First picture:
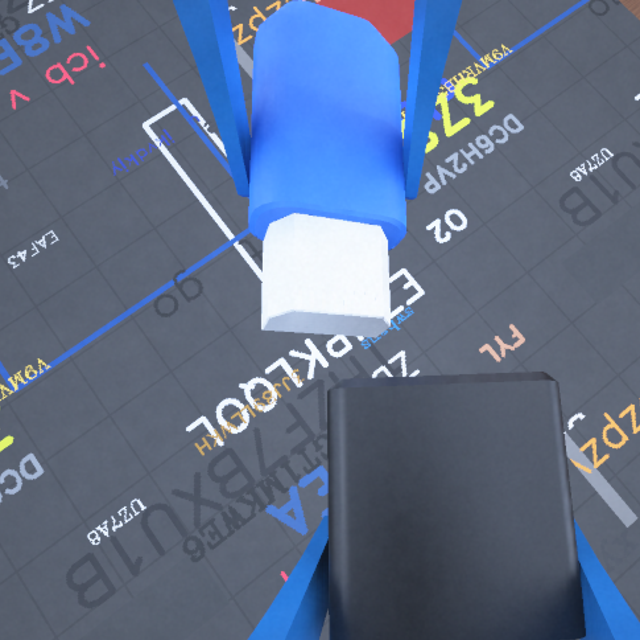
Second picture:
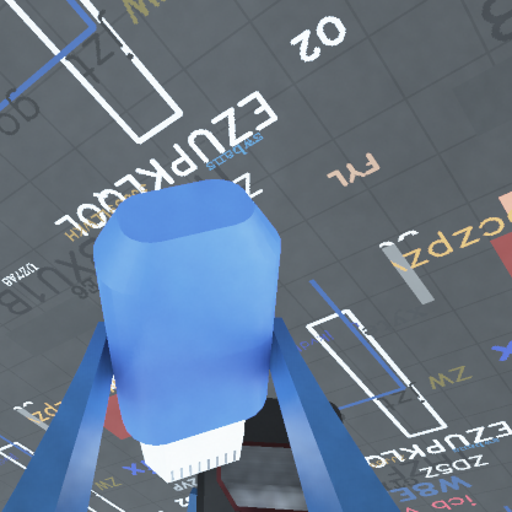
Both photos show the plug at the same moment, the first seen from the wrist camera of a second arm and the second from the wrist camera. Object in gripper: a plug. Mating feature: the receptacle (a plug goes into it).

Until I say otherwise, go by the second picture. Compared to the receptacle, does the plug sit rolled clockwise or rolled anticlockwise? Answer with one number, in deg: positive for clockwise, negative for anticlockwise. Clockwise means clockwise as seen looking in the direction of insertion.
-21

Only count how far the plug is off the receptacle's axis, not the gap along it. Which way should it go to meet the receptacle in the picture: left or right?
Right

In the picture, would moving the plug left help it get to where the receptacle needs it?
No
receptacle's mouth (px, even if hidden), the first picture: [430, 389]
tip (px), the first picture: [330, 324]
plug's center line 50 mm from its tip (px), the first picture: [327, 64]
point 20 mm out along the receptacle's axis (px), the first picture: [423, 271]
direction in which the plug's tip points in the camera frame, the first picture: [0.04, 0.97, -0.24]
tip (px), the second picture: [193, 442]
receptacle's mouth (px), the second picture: [271, 476]
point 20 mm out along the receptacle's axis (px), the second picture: [278, 419]
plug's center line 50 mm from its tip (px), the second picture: [186, 246]
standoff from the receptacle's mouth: 11.2 mm
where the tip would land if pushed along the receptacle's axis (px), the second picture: [194, 471]
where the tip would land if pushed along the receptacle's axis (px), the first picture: [331, 393]
